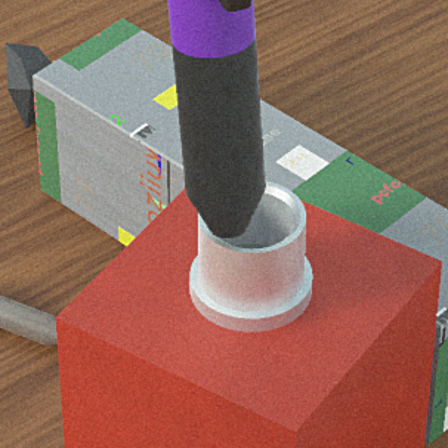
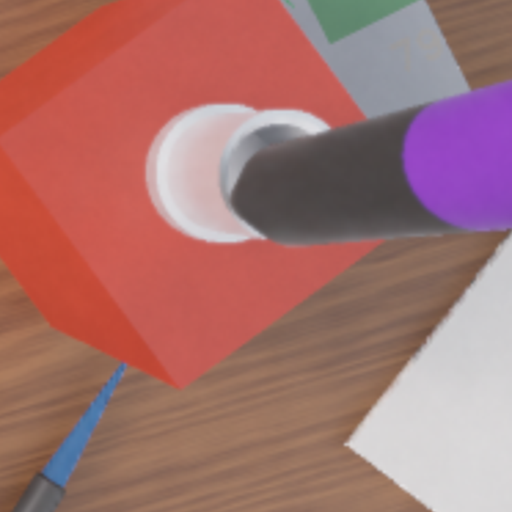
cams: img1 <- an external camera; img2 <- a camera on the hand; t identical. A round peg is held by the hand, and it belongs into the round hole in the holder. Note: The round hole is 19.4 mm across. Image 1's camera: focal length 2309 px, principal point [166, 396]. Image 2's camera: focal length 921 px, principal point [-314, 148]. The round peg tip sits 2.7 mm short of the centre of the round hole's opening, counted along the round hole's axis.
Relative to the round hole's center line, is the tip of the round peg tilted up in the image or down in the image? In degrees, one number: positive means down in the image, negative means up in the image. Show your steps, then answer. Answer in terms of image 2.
Tip at [253, 200]
50 mm back along its center line: [481, 160]
If it were straight, that would be at [492, 222]
The difference has a component of 60.5 px up in the image
At about 7.79 px/mm, that's 60.5 / 7.79 = 7.8 mm
Its rear end leans asin(7.8 / 50) = 9° that way, so its tip points down in the image
=> 9
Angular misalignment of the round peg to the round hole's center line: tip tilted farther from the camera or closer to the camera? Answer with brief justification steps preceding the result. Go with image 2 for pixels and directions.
If it were straight, the round peg would be seen about 32° from end-on
It's seen about 31° from end-on
Its rear end leans 32 - 31 = 1° closer to the camera, so its tip points farther from the camera
=> Farther
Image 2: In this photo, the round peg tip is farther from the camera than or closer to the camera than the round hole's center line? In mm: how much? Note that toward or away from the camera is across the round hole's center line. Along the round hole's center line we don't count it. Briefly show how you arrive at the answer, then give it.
Image 2: tip at [253, 200], round hole at [284, 175]
Image 1: tip at [228, 227], round hole at [252, 215]
Let g be the gap along the axis, d the offset away from image 2's camera, and s the offset downward in image 2
s ≈ 5.0 mm
In image 2 it looks -4.6 mm out along the axis: 0.54 g + 0.84 d - 0.02 s = -4.6
In image 1 it looks -5.2 mm across the axis (right is positive): 0.95 d + 0.31 s = -5.2
Solving: g = 2.7 mm, d = -7.1 mm
=> Closer, 7.1 mm
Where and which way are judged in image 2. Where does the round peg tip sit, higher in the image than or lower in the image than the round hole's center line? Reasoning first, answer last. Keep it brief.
Tip at [253, 200], round hole at [284, 175]
Gap along the axis ≈ 2.7 mm
Pushed straight in, it lands at [244, 200]
Its miss has a component of 27.0 px down in the image
Scale that way ≈ 5.4 px/mm
Offset = 27.0 / 5.4 = 5.0 mm
=> Lower
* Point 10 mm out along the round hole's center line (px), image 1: [252, 182]
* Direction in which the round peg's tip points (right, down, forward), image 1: [0.08, 0.78, 0.62]
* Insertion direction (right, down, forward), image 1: [0.01, 0.68, 0.73]
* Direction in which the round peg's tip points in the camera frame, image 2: [0.02, 0.16, 0.99]
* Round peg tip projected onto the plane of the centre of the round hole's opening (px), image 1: [228, 236]
